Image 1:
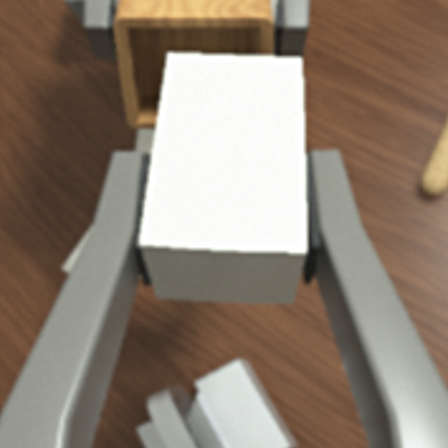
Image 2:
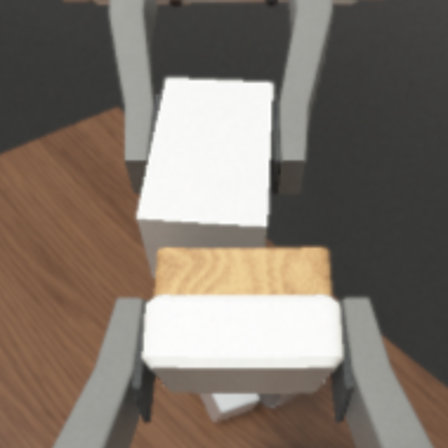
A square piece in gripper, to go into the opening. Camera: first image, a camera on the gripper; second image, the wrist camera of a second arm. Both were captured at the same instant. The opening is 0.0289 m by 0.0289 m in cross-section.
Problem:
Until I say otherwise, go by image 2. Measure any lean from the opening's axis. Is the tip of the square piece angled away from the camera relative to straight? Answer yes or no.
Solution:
no
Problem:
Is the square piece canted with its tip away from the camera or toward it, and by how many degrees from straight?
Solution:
Tip toward the camera, 8°
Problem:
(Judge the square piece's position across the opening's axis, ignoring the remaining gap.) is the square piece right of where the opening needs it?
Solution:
no
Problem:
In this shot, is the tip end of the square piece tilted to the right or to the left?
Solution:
It's tilted to the left.
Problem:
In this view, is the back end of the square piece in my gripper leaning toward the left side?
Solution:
No
